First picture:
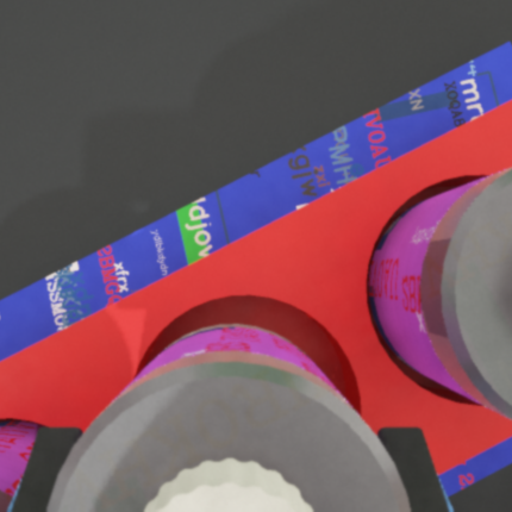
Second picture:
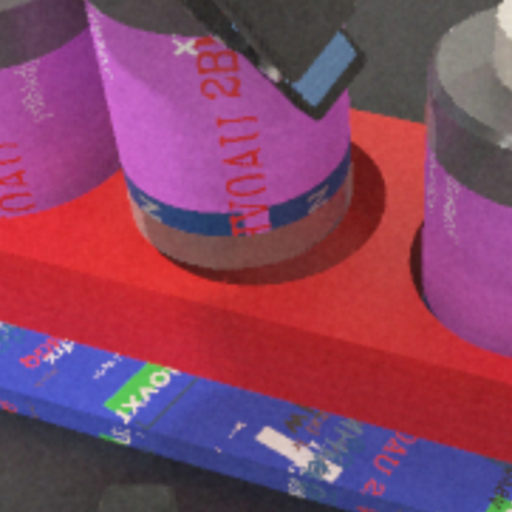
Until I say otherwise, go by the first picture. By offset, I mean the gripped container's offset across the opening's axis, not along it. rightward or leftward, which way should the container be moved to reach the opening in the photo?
rightward
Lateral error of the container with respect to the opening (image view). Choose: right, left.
Left
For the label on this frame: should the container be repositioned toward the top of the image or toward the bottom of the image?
Top
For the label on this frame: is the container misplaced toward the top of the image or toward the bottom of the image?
Bottom
